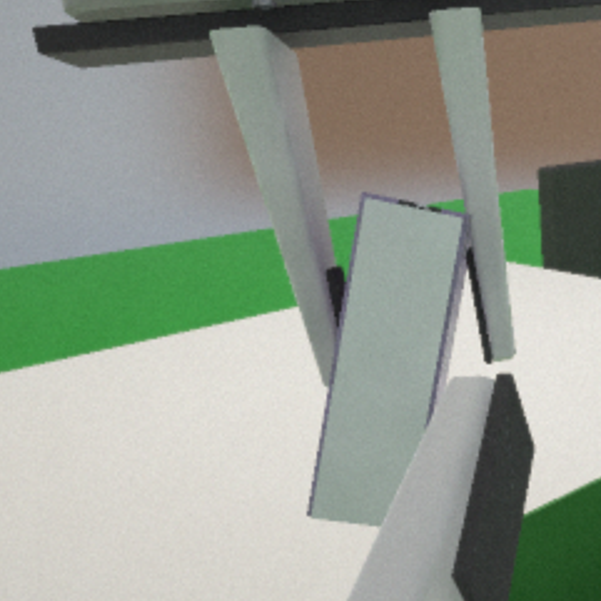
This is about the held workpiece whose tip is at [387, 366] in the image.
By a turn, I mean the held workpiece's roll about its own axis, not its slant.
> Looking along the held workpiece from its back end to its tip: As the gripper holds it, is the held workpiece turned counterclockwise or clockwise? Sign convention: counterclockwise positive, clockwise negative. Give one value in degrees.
20
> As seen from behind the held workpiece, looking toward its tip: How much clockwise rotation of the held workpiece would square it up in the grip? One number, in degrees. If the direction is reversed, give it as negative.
20
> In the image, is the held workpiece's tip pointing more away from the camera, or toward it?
toward
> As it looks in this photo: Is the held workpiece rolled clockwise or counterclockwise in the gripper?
clockwise
